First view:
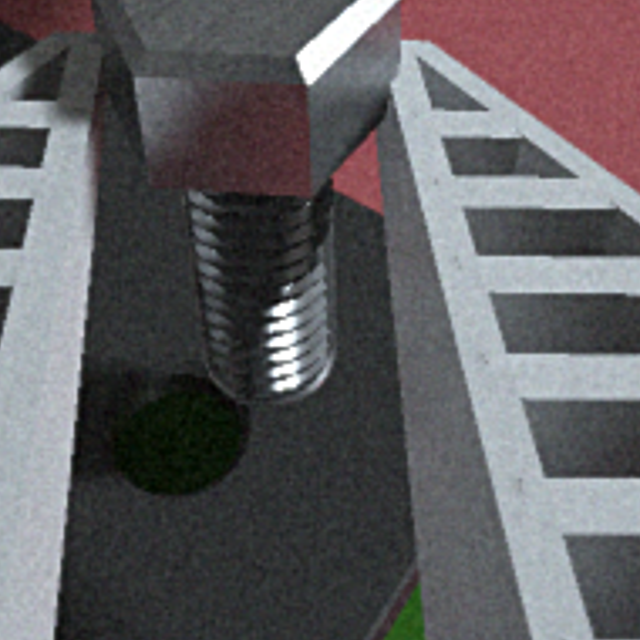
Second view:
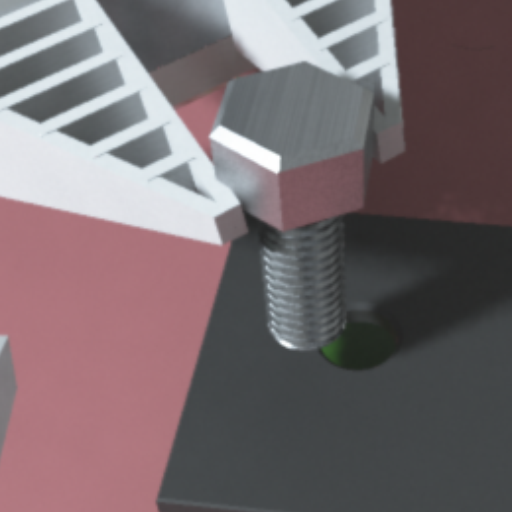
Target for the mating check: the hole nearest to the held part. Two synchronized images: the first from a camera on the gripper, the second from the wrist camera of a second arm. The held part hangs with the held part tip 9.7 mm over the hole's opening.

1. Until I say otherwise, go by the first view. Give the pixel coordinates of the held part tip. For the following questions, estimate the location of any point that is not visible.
(269, 351)
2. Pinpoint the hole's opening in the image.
(174, 426)
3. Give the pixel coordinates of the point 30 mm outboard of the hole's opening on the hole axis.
(137, 203)
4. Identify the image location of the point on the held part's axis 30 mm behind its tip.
(249, 97)
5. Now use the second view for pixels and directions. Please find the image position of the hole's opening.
(358, 335)
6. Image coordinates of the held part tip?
(307, 322)
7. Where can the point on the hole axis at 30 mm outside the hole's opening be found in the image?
(357, 199)
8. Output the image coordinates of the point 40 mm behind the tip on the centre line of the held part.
(293, 112)
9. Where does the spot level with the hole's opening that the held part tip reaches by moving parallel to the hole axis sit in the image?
(309, 362)
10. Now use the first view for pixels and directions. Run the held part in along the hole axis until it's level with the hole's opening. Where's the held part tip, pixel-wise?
(274, 415)
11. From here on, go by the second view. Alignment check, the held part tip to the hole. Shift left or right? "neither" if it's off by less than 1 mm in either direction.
right
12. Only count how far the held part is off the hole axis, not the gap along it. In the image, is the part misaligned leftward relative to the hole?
Yes
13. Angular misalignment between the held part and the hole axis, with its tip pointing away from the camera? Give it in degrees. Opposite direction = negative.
0
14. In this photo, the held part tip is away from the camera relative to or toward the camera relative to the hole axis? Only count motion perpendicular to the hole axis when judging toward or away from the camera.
toward
